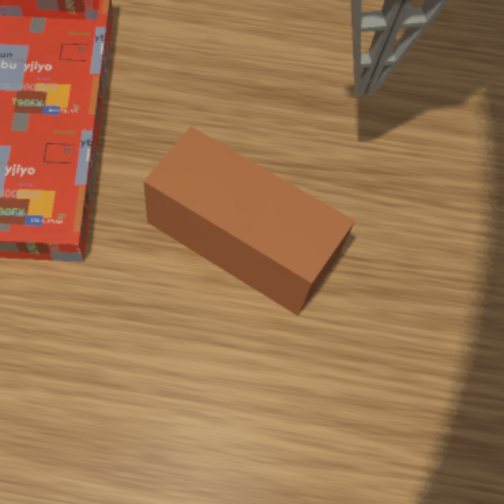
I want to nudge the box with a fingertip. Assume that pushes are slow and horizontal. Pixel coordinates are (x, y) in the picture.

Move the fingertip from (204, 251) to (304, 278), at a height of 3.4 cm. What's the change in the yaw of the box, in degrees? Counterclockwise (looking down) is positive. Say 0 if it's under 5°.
11
